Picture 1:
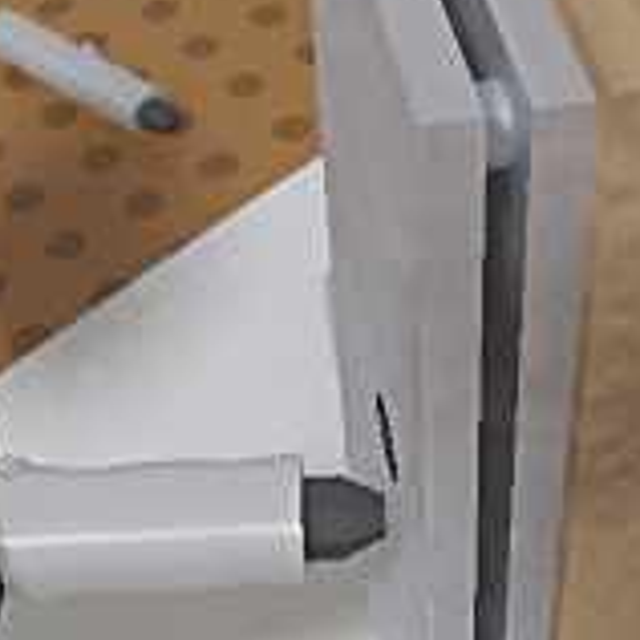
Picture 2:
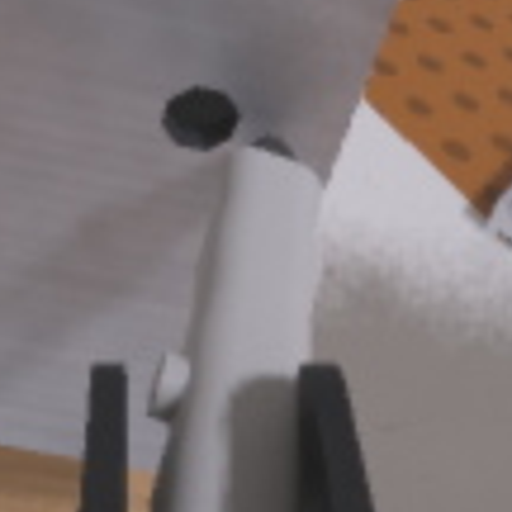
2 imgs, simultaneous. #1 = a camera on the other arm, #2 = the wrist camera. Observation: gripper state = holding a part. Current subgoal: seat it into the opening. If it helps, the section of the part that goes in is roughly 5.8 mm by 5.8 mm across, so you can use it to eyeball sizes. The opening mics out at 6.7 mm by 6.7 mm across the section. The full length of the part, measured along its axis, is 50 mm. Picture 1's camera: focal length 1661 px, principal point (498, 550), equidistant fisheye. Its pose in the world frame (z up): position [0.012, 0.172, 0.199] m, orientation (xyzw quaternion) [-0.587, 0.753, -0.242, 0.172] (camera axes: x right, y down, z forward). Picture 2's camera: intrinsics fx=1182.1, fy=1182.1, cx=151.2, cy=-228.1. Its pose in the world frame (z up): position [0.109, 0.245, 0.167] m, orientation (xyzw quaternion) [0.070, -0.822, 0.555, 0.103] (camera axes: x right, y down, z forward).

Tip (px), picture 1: (385, 515)
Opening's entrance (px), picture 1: (386, 437)
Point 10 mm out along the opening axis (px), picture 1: (254, 462)
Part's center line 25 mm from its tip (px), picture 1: (45, 532)
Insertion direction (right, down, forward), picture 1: [0.97, -0.19, 0.16]
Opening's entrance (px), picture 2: (200, 119)
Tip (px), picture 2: (271, 149)
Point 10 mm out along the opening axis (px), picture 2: (205, 198)
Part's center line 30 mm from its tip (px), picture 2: (234, 436)
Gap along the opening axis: 1.5 mm
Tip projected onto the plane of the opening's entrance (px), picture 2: (269, 138)
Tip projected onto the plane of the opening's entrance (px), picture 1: (406, 511)
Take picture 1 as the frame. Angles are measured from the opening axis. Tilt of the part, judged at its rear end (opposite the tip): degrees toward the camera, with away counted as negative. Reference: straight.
-6°
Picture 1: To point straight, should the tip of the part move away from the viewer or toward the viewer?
away
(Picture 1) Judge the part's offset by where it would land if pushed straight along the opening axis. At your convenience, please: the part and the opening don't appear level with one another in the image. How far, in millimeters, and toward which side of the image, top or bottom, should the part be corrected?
Toward the top, 5.6 mm
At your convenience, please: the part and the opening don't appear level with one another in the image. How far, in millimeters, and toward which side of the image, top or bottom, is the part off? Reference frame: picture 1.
Toward the bottom, 5.6 mm
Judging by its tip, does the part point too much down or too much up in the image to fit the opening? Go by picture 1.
down
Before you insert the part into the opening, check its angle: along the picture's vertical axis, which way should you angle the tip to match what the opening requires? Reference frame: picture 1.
Up
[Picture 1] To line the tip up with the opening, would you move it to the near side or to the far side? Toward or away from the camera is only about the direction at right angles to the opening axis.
Far side
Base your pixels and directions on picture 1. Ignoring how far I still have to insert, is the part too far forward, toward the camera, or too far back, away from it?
It's too far forward.
